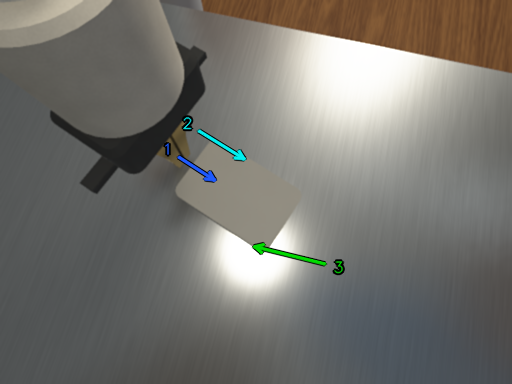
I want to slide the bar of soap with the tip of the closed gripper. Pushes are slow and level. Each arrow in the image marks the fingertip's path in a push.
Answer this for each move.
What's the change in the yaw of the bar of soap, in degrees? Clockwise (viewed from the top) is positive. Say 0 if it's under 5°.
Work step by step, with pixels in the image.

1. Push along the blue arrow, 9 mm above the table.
Center of mass: (239, 196)
Path: (179, 157) to (214, 179)
Looking along the push, its line passes 1 mm left of the center of mass.
That leaves almost no lever to turn it.
Answer: 0
